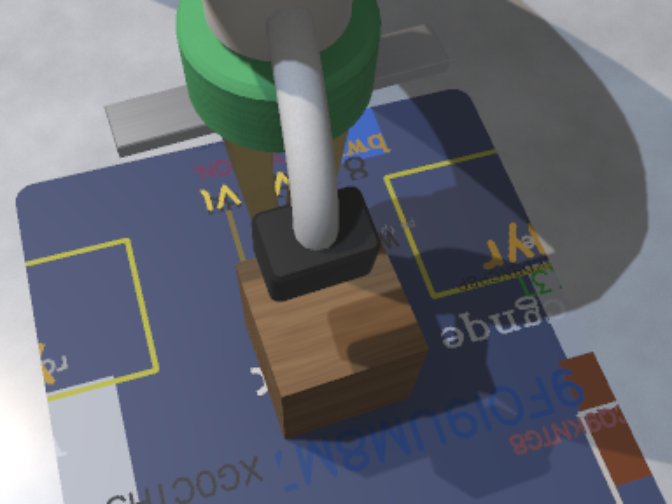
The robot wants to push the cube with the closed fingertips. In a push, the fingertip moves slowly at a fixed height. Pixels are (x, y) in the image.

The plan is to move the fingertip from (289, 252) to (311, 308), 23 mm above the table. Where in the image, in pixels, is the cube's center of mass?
(327, 335)

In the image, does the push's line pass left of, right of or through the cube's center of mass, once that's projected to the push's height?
Through it

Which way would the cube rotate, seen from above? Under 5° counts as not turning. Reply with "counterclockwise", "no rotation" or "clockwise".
no rotation
